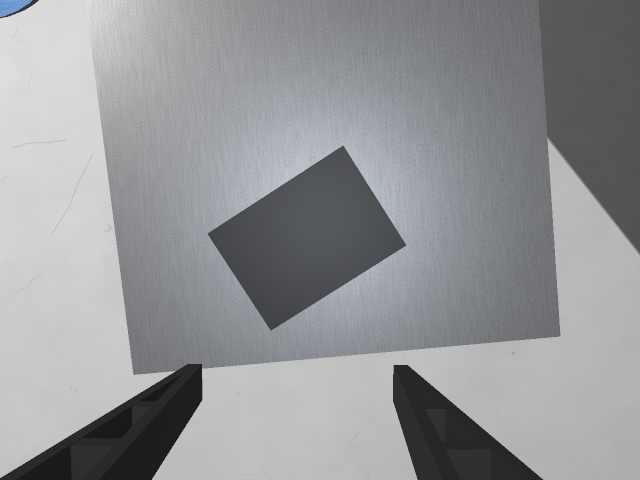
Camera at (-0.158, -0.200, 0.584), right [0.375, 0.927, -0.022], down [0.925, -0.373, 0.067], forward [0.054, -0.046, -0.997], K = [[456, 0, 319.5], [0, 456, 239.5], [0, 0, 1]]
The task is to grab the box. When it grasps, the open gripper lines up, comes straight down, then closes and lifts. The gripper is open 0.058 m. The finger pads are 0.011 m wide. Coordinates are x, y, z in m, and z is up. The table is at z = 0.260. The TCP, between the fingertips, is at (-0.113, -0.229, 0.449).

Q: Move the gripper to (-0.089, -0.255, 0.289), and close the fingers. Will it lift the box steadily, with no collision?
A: No

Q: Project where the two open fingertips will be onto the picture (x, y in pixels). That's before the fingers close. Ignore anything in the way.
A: (247, 337) and (335, 337)

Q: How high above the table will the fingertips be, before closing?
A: 0.029 m

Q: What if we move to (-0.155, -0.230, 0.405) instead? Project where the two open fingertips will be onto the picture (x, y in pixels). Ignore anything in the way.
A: (188, 243) and (334, 243)

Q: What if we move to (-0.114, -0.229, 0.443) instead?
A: (205, 370) and (388, 371)

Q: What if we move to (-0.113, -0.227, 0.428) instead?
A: (223, 357) and (389, 358)
